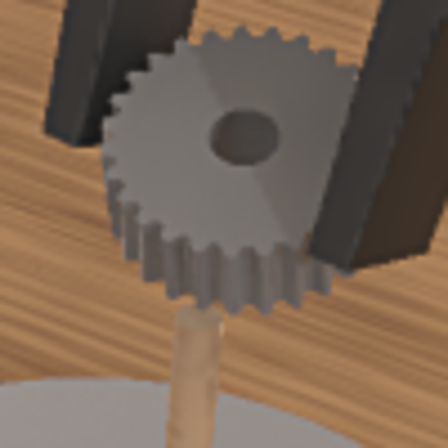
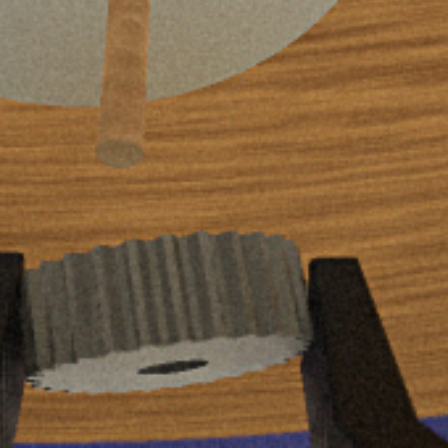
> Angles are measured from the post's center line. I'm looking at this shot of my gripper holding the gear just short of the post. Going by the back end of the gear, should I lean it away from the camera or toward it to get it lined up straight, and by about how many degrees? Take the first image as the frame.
Away from the camera, 24°

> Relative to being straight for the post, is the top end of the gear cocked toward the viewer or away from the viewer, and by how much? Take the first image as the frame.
Toward the viewer, 24°

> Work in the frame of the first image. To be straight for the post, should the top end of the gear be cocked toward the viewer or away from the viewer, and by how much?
Away from the viewer, 24°

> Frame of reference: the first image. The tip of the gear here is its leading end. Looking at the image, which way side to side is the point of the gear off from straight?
Right

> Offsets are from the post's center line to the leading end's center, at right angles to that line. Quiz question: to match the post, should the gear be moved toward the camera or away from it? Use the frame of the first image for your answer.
Away from it

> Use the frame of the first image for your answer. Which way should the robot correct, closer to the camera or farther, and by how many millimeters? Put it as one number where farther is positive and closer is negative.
+2.5 mm

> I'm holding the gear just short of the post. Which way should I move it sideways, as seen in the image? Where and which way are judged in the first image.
Left.

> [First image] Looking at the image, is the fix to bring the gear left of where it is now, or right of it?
The fix is to bring it left.
